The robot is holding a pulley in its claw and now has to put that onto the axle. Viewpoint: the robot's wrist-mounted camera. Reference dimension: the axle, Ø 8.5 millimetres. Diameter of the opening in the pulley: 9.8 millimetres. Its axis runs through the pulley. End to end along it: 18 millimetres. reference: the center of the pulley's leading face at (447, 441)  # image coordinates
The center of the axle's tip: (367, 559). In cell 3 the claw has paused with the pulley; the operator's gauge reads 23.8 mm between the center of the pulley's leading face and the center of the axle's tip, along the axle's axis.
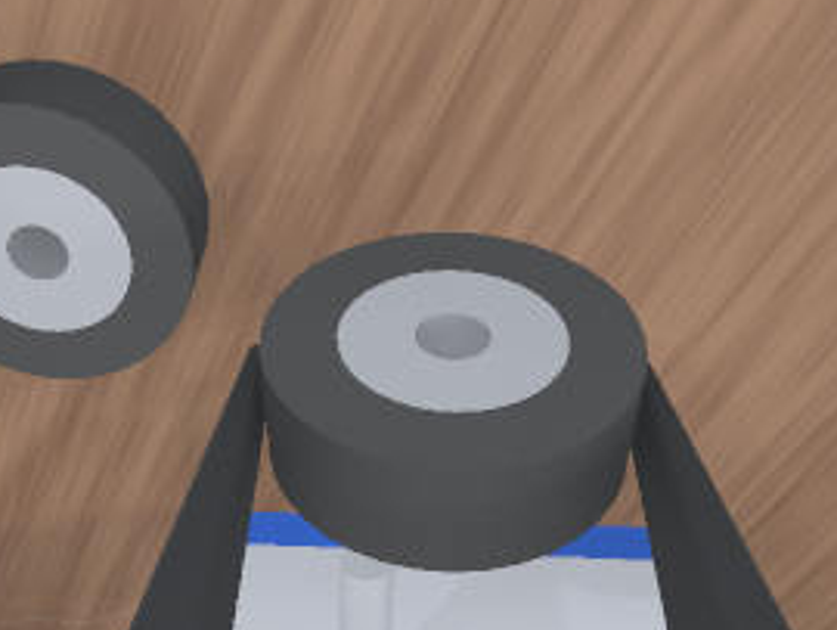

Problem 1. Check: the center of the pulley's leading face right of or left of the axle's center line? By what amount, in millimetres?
10.8 mm right

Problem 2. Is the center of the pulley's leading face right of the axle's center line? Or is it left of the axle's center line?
right

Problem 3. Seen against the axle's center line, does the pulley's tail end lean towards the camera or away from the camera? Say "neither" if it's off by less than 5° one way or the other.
neither

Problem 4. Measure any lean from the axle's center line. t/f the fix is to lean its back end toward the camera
false
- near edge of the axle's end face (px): (365, 579)
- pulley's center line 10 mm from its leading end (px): (450, 385)
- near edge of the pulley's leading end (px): (445, 576)
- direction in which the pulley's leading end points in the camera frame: [-0.01, 0.73, 0.68]
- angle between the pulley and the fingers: 86°
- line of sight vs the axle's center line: 45°
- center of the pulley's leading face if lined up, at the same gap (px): (370, 437)
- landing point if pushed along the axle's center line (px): (437, 563)
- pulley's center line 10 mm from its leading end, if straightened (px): (452, 382)
